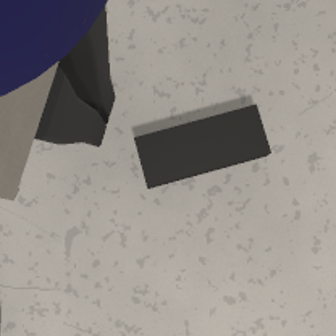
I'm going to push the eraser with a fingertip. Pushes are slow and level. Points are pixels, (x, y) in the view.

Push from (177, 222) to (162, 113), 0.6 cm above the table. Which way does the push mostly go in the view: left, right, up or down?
up

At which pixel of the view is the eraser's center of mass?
(201, 147)

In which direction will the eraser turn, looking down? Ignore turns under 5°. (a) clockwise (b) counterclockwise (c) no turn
a
